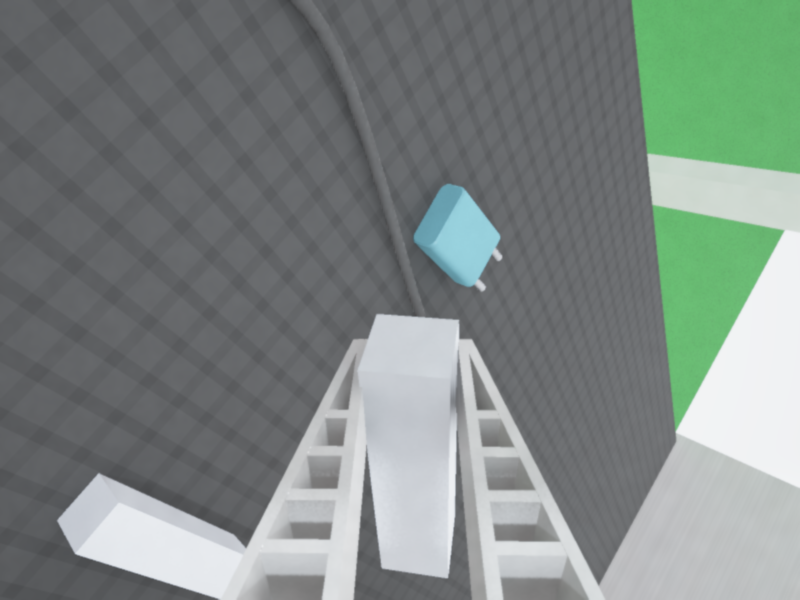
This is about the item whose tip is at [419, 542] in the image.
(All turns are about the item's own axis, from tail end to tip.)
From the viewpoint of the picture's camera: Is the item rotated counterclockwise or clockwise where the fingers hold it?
clockwise
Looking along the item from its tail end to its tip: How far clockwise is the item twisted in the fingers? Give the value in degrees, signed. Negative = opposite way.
9.0
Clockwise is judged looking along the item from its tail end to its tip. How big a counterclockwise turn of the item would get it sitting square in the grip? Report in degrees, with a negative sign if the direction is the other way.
9.0
